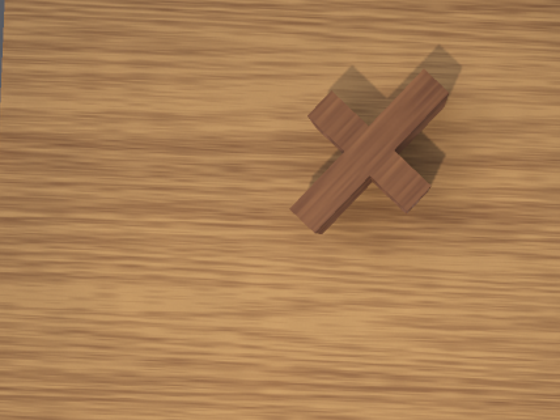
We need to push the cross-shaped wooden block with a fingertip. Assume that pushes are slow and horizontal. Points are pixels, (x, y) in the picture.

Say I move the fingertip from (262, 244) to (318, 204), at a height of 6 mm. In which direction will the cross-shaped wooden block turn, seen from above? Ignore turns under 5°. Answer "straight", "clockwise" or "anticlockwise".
straight
